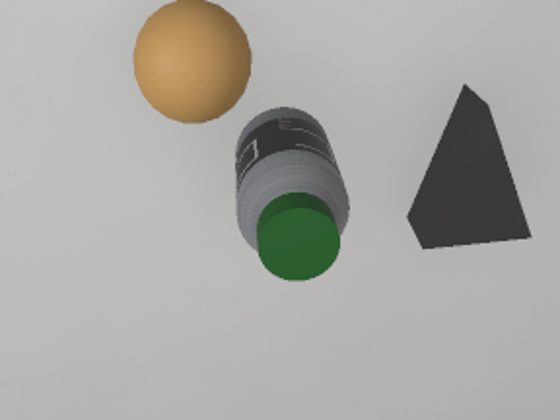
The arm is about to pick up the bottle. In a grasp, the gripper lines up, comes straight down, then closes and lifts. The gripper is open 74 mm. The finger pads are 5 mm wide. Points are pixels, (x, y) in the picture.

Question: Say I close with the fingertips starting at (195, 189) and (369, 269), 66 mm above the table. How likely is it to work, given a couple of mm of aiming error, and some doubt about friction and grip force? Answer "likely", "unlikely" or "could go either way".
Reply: could go either way
